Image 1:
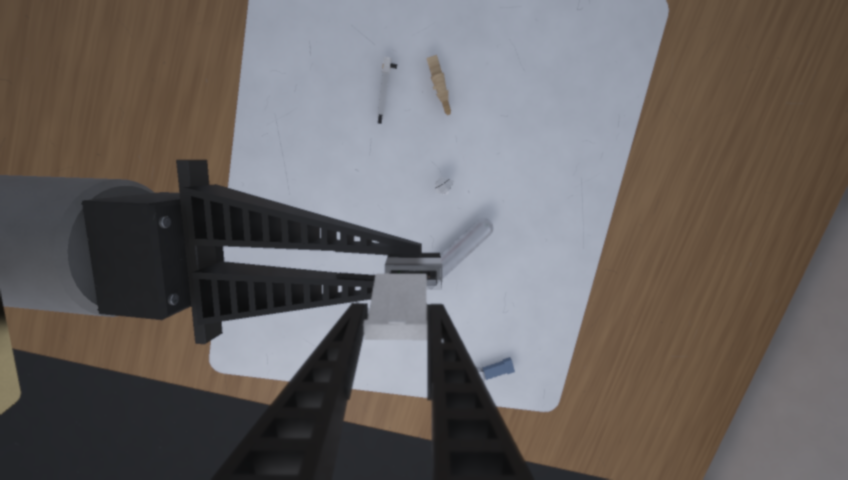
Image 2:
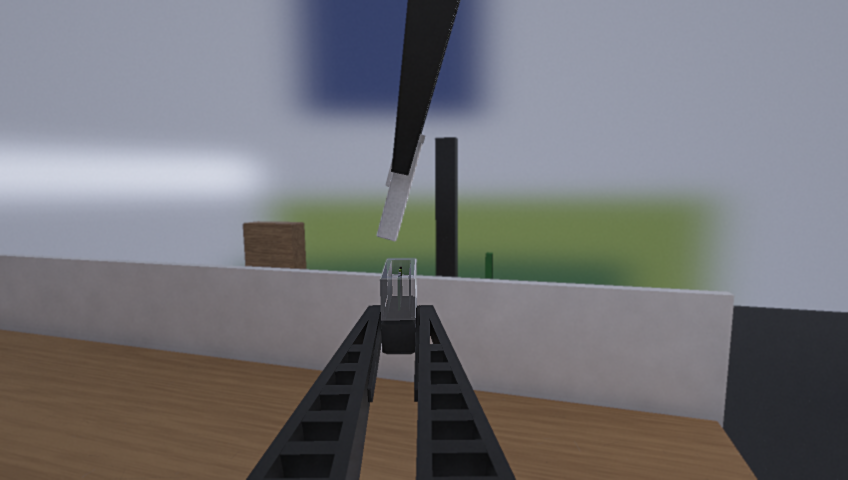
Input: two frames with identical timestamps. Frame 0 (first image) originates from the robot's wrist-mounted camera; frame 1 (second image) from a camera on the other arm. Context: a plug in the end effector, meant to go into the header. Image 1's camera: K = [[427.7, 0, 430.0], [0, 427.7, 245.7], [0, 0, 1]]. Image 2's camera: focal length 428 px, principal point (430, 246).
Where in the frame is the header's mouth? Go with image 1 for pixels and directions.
(413, 278)
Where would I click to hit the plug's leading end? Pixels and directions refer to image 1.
(401, 279)
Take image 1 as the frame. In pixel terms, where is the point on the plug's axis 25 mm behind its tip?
(397, 323)
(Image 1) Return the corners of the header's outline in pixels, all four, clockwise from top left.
(389, 270), (437, 270), (437, 285), (389, 285)
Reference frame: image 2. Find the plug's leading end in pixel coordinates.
(388, 232)
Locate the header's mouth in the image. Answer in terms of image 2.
(399, 267)
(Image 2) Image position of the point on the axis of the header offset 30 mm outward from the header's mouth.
(397, 167)
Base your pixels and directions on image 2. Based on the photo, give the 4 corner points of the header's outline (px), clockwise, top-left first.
(391, 259), (410, 259), (408, 276), (386, 276)
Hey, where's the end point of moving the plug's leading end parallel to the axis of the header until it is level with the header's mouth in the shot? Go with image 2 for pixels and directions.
(389, 271)
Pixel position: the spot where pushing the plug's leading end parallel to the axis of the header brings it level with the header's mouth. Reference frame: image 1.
(402, 271)
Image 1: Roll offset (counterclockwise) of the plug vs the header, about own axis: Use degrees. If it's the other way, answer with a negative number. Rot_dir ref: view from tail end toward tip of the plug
0
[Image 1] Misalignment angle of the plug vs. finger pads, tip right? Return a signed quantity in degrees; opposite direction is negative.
-1
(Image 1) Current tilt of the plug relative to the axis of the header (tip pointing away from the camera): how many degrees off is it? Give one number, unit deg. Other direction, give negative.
-16
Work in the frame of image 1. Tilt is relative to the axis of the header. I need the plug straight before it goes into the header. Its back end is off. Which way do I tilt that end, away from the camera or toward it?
Toward the camera.
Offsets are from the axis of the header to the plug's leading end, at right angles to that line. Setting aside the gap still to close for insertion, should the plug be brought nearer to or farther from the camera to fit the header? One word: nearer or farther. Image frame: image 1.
farther
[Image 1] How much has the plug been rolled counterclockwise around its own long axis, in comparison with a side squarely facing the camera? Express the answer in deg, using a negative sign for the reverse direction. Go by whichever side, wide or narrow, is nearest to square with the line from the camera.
5
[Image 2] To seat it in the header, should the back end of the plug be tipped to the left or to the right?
left
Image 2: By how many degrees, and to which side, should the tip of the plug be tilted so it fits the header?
16° to the right
